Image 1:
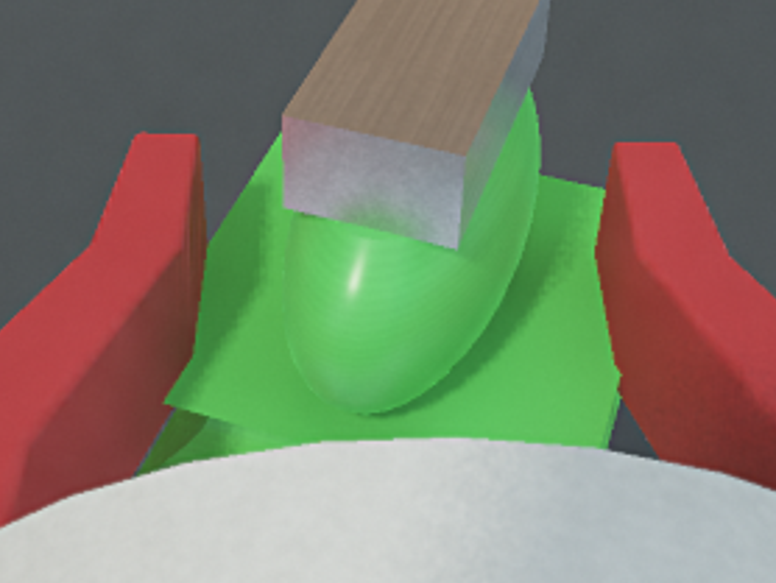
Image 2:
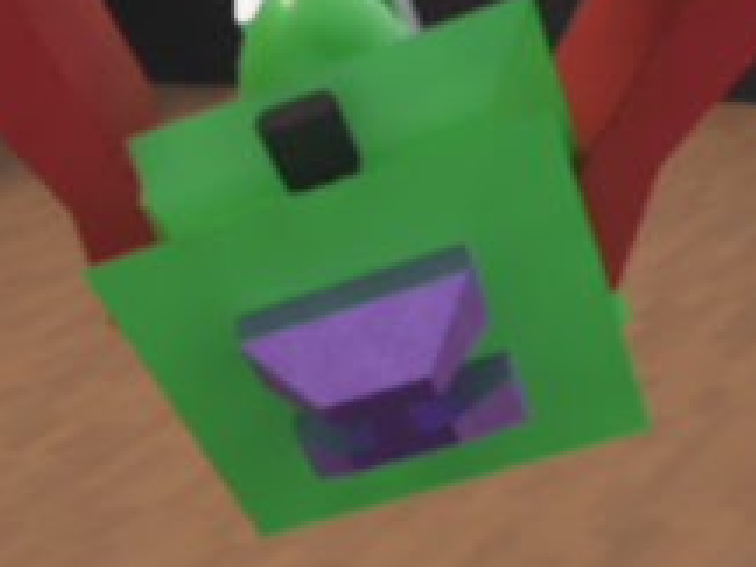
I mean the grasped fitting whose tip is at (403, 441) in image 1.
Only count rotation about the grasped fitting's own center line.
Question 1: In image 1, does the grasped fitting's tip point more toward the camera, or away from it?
Away
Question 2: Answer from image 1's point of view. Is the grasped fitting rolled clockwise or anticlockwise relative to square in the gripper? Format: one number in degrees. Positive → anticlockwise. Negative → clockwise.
-19
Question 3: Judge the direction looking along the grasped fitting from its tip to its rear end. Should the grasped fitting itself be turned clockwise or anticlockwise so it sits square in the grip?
Clockwise
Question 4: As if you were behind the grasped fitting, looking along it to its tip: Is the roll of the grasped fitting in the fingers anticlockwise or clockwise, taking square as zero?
Clockwise
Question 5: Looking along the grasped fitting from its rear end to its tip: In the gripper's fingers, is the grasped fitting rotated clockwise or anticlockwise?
Clockwise
